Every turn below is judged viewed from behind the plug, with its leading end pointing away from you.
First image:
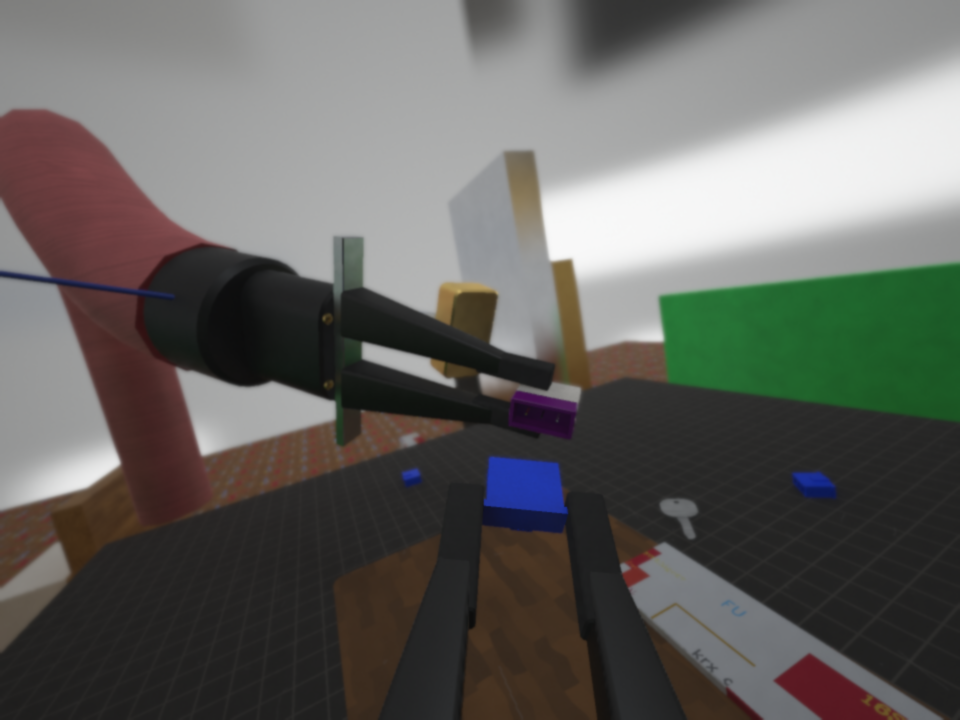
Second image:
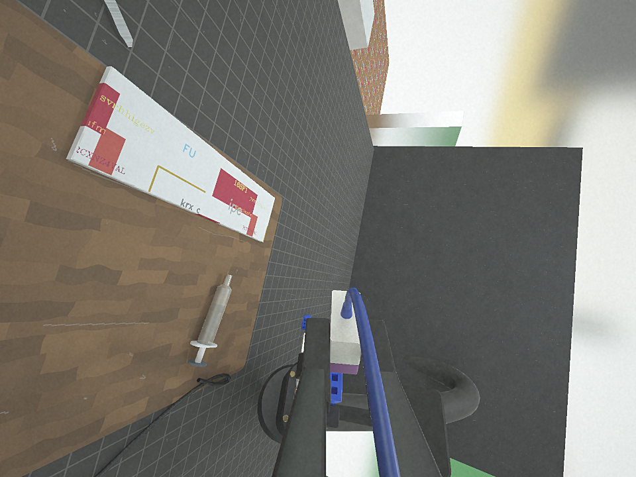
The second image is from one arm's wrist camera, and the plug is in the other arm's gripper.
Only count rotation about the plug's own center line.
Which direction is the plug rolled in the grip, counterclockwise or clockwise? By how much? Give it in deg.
clockwise, 1.7°
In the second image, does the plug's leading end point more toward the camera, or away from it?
toward
